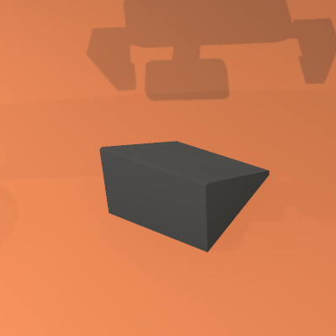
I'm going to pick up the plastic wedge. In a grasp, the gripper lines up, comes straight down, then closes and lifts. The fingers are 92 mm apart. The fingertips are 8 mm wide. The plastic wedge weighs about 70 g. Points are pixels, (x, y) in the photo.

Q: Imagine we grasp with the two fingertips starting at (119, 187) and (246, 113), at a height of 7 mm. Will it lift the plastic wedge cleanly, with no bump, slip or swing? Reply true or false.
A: false
